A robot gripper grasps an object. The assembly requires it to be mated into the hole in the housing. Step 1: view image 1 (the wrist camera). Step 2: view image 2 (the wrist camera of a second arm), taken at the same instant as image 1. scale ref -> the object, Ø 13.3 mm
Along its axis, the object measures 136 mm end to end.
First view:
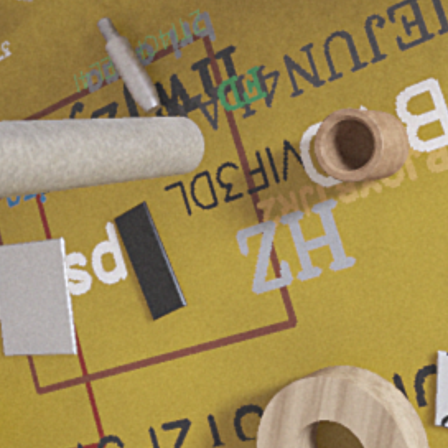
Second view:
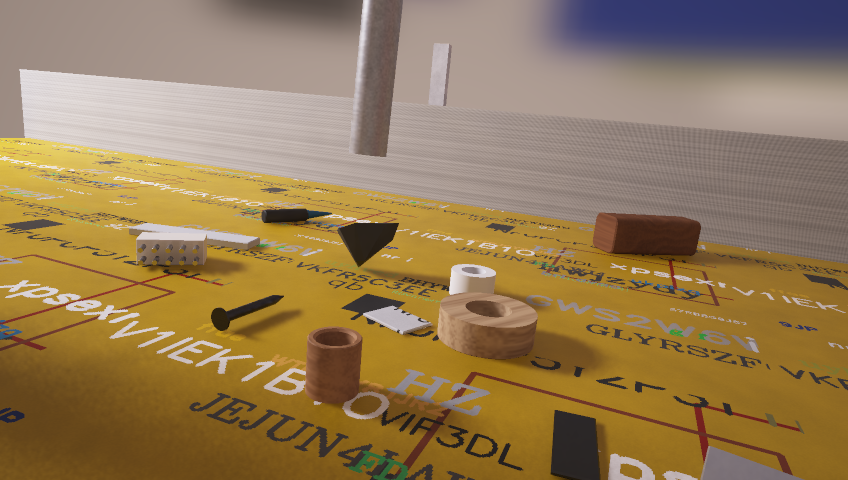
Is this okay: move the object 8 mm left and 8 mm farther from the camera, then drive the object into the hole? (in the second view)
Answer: Yes. It's already straight, so go ahead.
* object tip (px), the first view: (179, 145)
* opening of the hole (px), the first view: (347, 145)
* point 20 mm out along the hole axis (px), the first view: (319, 144)
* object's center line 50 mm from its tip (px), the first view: (28, 157)
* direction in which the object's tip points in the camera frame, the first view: [0.54, -0.06, 0.84]
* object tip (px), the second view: (367, 154)
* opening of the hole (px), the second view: (335, 336)
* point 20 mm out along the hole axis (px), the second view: (338, 289)
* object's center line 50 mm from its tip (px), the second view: (382, 5)
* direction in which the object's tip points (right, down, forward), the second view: [-0.12, 0.97, 0.19]
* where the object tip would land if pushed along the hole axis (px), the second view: (354, 346)
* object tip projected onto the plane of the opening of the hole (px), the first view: (312, 146)
